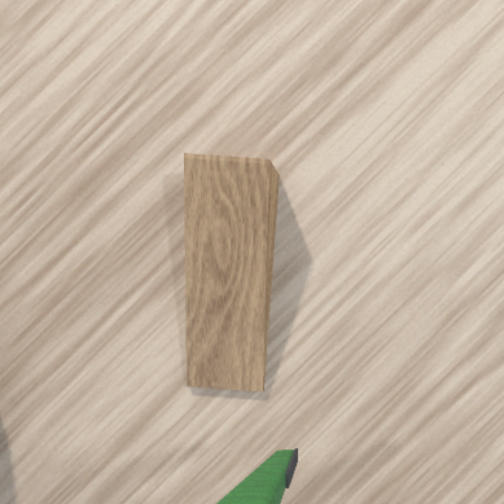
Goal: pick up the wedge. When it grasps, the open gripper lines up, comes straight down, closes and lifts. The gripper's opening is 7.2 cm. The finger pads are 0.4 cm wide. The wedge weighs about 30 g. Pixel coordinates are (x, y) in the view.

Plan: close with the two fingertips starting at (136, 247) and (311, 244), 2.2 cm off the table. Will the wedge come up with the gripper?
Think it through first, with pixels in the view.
Way in: clear.
Between the pads: nothing. They close 0.3 cm short of it.
Answer: No
